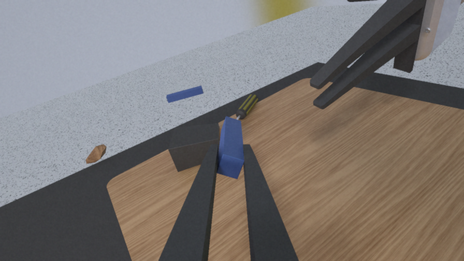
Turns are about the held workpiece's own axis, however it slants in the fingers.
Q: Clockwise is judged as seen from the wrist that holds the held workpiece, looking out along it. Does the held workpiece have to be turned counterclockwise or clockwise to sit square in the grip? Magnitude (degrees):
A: 19° counterclockwise
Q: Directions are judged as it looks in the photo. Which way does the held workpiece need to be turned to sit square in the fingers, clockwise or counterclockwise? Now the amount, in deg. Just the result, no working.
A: 19° counterclockwise
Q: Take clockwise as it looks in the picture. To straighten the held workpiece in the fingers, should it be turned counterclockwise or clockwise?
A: Counterclockwise
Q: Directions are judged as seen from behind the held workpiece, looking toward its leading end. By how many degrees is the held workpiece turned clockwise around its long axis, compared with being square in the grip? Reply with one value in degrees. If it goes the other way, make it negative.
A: +19
